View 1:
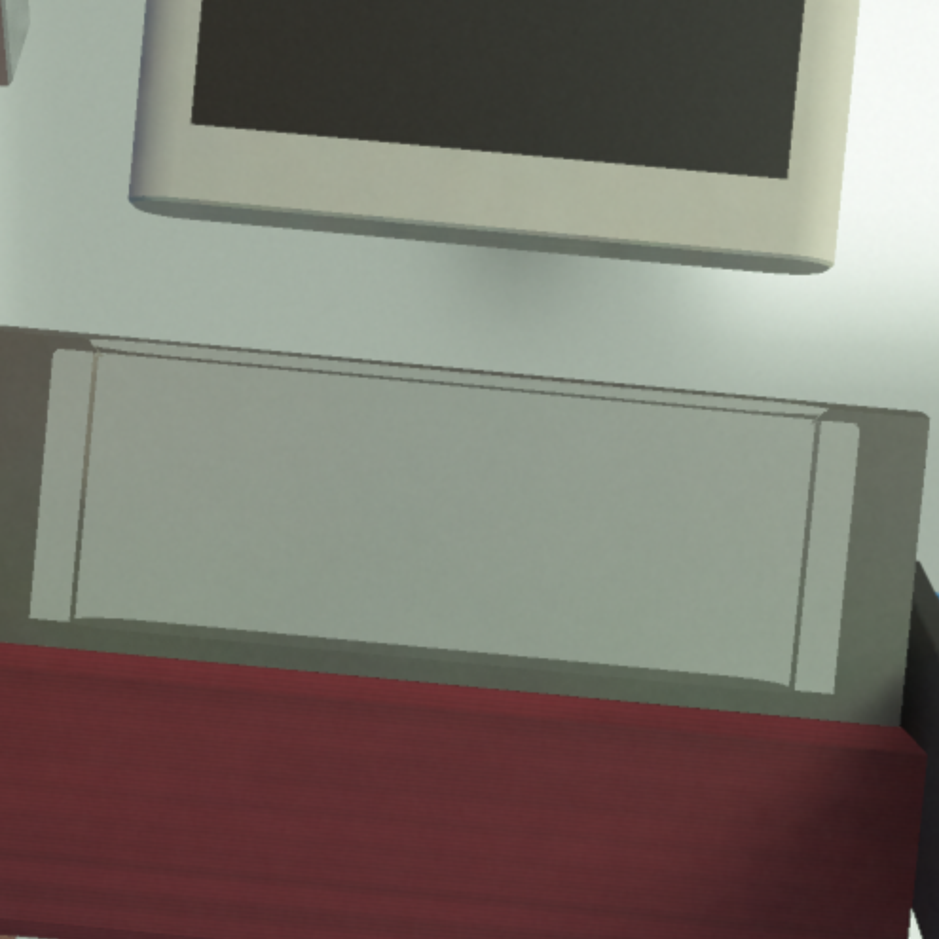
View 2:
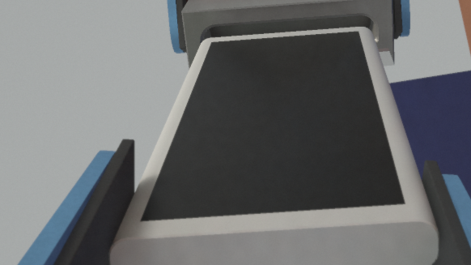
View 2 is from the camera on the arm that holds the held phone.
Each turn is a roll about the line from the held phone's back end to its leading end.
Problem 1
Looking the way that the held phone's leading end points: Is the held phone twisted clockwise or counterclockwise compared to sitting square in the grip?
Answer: counterclockwise
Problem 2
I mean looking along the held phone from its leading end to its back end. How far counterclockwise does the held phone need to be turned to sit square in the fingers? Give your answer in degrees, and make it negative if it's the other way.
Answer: 9
